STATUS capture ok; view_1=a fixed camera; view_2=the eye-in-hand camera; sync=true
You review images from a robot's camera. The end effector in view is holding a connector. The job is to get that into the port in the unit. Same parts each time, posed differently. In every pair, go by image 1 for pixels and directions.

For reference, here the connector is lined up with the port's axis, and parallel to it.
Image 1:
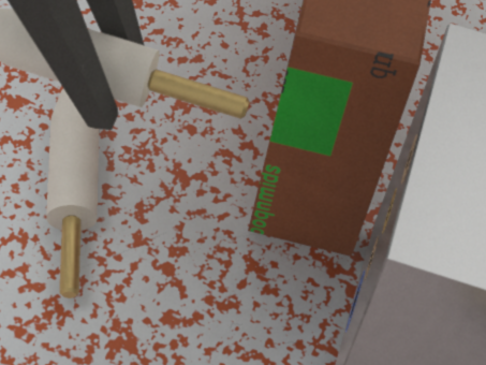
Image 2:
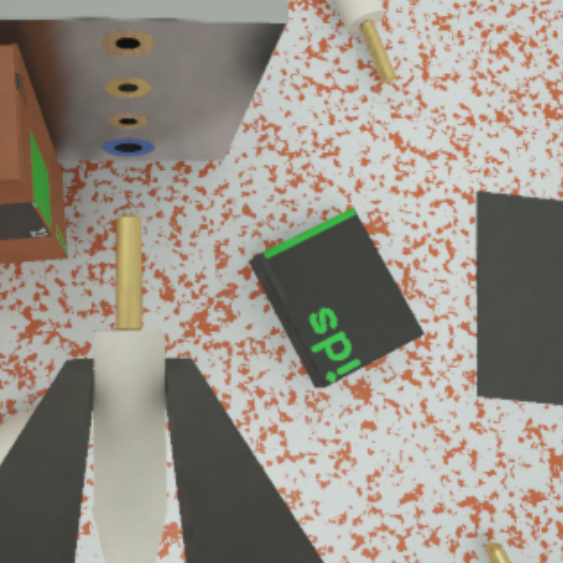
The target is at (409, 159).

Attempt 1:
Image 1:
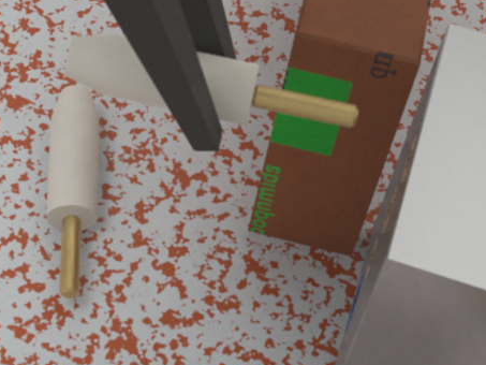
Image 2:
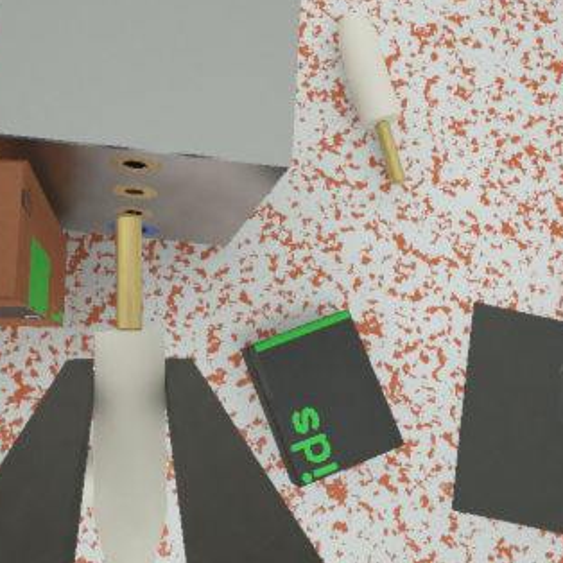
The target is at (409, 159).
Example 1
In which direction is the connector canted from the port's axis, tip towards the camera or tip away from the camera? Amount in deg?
Away, 4°
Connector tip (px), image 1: (356, 117)

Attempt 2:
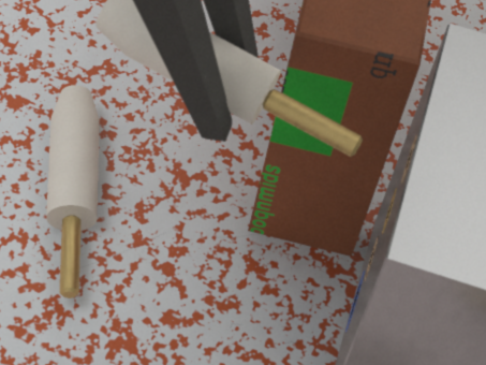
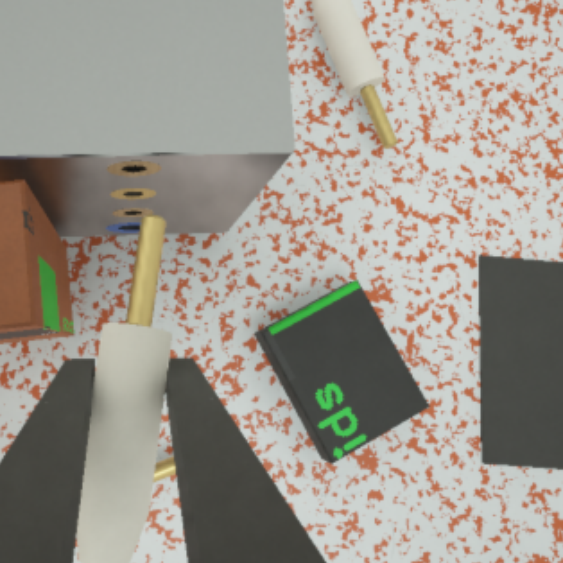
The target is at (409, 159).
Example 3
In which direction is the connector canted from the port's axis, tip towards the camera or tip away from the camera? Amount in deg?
Towards, 2°
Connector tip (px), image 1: (358, 147)
